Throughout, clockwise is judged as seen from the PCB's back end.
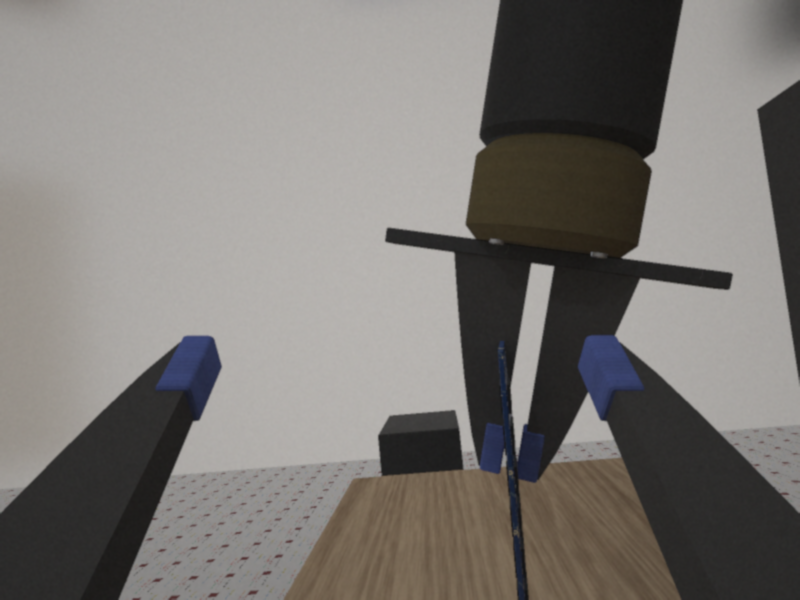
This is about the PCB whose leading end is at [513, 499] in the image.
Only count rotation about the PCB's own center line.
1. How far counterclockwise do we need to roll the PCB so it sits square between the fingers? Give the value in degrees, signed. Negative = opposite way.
14
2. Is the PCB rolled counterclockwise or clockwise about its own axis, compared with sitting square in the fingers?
clockwise
